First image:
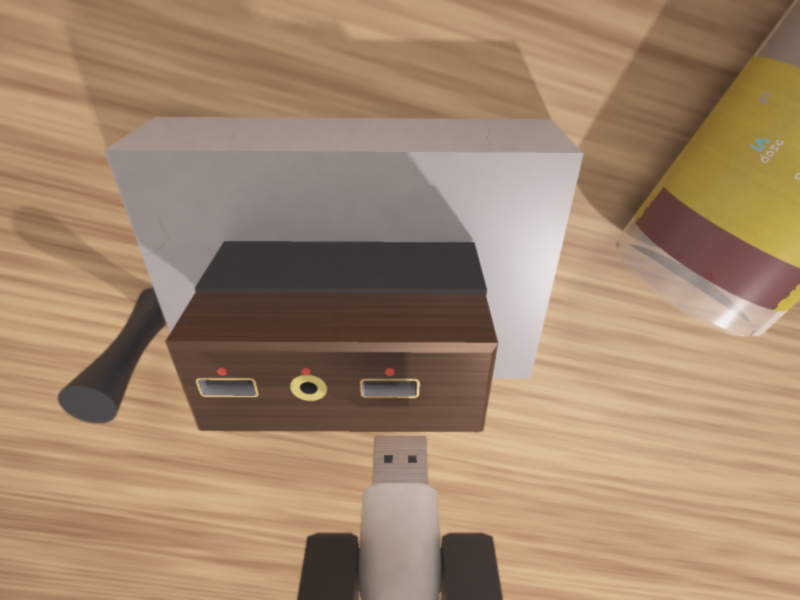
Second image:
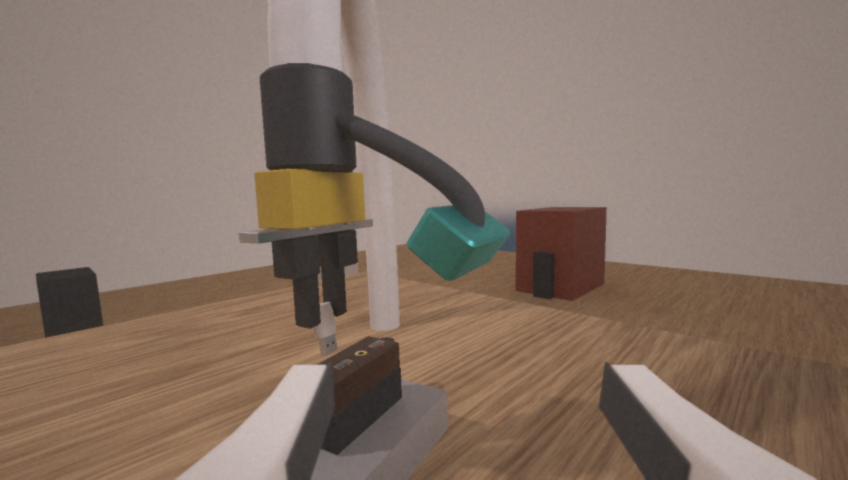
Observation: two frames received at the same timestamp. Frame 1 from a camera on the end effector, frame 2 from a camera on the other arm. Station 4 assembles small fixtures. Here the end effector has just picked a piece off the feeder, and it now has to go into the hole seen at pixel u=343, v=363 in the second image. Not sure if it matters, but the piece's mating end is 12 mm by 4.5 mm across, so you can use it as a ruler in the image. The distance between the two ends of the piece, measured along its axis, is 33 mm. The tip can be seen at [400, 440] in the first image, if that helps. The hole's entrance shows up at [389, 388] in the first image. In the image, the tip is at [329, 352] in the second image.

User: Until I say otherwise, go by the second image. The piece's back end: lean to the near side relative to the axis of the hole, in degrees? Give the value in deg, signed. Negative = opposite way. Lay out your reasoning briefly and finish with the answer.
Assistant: If it were straight, the piece would be seen about 68° from end-on
It's seen about 75° from end-on
Its back end leans 75 - 68 = 7° to the far side, so its tip points to the near side
Final answer: -7

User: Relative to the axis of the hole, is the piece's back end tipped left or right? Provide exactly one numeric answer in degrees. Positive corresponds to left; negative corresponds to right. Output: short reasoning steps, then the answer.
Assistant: Tip at [329, 352]
30 mm back along its center line: [321, 309]
If it were straight, that would be at [327, 309]
The difference has a component of 5.8 px left
At about 1.54 px/mm, that's 5.8 / 1.54 = 3.8 mm
Its back end leans asin(3.8 / 30) = 7° that way, so its tip points right
Final answer: 7

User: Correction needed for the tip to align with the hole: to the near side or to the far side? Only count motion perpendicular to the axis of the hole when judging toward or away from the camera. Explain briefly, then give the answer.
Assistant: The second image: tip at [329, 352], hole at [343, 363]
The first image: tip at [400, 440], hole at [389, 388]
Let g be the gap along the axis, d the offset away from the second image's camera, and s the offset to the right in the second image
s ≈ -8.5 mm
In the second image it looks 8.6 mm out along the axis: 0.91 g + 0.41 d + 0.01 s = 8.6
In the first image it looks 2.7 mm across the axis (right is positive): -0.71 d - 0.7 s = 2.7
Solving: g = 7.5 mm, d = 4.6 mm
Final answer: near side
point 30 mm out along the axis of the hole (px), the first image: [386, 510]
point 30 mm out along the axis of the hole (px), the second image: [340, 320]
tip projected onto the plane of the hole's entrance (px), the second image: [330, 362]
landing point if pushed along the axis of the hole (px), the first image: [400, 415]

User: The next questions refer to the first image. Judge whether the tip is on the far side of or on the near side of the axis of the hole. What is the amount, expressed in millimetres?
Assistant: far side, 9.3 mm

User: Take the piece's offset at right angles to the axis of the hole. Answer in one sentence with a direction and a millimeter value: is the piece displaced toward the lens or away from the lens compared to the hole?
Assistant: It is displaced 9.3 mm away from the lens.
